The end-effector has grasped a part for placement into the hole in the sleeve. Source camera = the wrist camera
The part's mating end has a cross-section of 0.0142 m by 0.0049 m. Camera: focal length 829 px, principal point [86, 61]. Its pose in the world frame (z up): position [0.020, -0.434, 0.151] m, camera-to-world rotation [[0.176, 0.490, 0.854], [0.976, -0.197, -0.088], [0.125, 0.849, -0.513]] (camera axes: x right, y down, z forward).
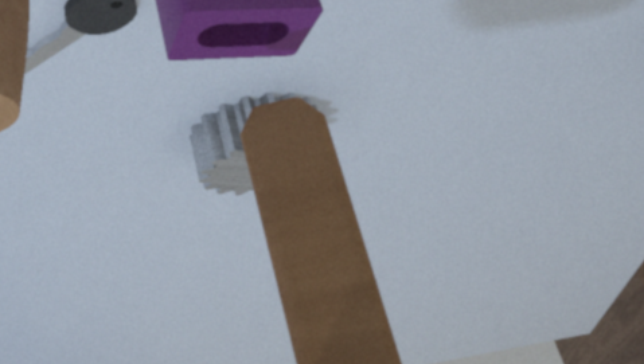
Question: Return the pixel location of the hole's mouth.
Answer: [243, 34]

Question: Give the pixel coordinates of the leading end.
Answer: [276, 105]

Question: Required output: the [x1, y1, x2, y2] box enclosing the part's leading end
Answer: [251, 97, 301, 112]

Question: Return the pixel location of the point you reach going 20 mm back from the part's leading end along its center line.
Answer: [307, 217]

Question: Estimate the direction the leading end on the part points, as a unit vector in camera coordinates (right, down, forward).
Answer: [-0.13, -0.85, 0.51]

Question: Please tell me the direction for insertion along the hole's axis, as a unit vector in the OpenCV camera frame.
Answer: [-0.13, -0.85, 0.51]

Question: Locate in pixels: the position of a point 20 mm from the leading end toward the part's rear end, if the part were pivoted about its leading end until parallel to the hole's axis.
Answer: [307, 217]

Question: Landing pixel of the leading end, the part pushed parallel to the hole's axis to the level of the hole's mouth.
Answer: [256, 34]

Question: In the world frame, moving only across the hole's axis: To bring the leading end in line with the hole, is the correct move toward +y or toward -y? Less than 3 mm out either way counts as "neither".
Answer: neither

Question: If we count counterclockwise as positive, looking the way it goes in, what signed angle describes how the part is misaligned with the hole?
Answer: 22°

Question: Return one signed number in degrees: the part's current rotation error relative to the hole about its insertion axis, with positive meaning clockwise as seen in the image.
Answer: -22

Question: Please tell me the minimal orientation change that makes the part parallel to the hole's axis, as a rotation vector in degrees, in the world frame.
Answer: [0, 0, 0]

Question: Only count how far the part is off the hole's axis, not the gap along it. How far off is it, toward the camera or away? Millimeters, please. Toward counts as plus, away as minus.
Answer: -1.0 mm

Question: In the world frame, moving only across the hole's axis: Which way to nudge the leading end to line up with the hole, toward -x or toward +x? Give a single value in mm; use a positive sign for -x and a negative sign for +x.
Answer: 0.7

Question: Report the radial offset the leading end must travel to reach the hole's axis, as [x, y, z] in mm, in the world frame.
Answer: [-0.7, -2.4, 0.0]

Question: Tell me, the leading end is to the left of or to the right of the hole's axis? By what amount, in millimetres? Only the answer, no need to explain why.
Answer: 2.3 mm right

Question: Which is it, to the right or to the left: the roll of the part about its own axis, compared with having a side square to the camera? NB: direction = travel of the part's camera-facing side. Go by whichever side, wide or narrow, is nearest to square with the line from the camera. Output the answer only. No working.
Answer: right

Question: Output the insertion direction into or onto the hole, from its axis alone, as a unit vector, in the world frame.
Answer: [0.00, 0.00, -1.00]

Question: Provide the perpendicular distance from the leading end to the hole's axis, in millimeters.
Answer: 2.5
